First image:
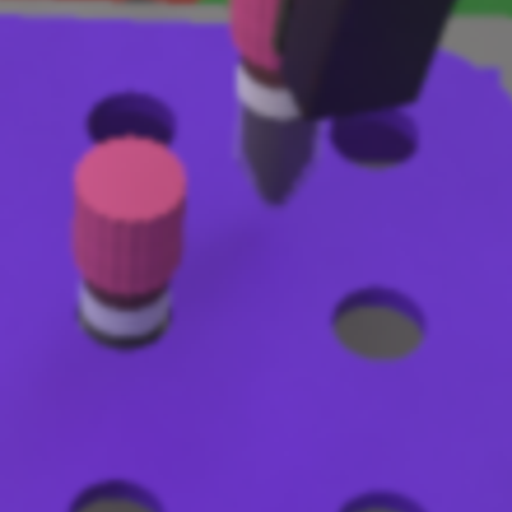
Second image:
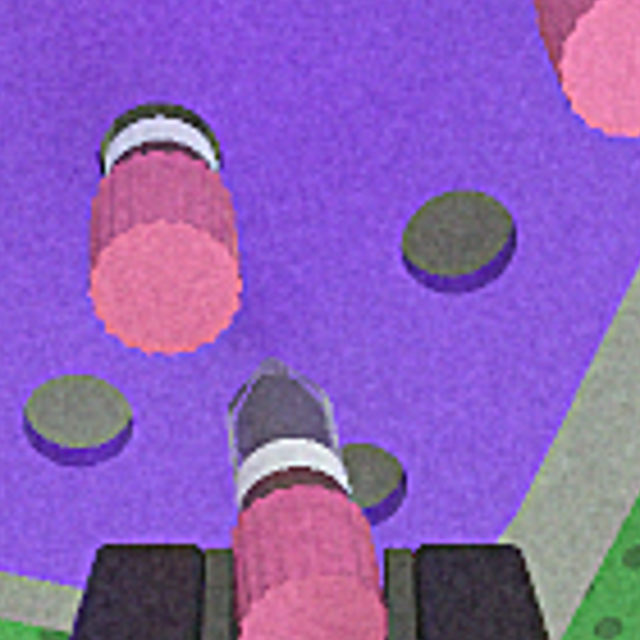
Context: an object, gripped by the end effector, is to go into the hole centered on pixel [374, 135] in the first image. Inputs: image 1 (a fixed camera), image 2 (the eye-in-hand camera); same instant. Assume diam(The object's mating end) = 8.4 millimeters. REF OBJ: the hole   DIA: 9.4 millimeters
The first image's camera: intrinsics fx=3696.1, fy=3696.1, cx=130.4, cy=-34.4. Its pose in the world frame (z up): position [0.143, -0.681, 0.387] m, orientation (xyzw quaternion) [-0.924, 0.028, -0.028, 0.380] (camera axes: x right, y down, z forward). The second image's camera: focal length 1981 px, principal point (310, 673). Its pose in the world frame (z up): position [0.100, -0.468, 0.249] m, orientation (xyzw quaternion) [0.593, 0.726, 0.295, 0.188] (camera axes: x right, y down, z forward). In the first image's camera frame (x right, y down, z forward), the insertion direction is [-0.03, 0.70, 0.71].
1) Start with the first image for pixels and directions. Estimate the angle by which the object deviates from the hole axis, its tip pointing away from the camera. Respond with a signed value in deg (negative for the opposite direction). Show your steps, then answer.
If it were straight, the object would be seen about 41° from end-on
It's seen about 43° from end-on
Its tail end leans 43 - 41 = 2° away from the camera, so its tip points towards the camera
Answer: -2
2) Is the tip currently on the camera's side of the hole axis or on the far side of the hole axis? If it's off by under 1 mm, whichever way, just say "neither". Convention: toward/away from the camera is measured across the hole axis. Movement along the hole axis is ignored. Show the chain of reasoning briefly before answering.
The first image: tip at (274, 204), hole at (374, 135)
The second image: tip at (271, 368), hole at (354, 487)
Let g be the gap along the axis, d the offset away from the first image's camera, and s the offset to the right in the first image
s ≈ -9.3 mm
In the first image it looks -8.0 mm out along the axis: 0.68 g + 0.74 d + 0.01 s = -8.0
In the second image it looks -5.2 mm across the axis (right is positive): 0.85 d - 0.53 s = -5.2
Solving: g = 1.3 mm, d = -11.9 mm
Answer: camera's side
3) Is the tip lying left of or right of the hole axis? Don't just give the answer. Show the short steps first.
Tip at (274, 204), hole at (374, 135)
Gap along the axis ≈ 1.4 mm
Pushed straight in, it lands at (273, 213)
Its miss has a component of 92.5 px left
Scale that way ≈ 9.92 px/mm
Offset = 92.5 / 9.92 = 9.3 mm
Answer: left
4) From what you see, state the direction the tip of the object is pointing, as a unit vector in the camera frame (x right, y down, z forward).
[-0.02, 0.72, 0.69]
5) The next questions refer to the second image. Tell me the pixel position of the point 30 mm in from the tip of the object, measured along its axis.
(308, 591)
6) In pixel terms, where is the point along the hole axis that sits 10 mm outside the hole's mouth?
(365, 557)
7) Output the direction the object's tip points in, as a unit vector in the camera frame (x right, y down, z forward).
[-0.10, -0.64, 0.76]
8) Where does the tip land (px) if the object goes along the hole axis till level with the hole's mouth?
(270, 359)
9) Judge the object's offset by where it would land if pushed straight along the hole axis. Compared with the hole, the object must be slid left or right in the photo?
Right
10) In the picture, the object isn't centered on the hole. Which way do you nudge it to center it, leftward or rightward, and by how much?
Rightward, 5.6 mm
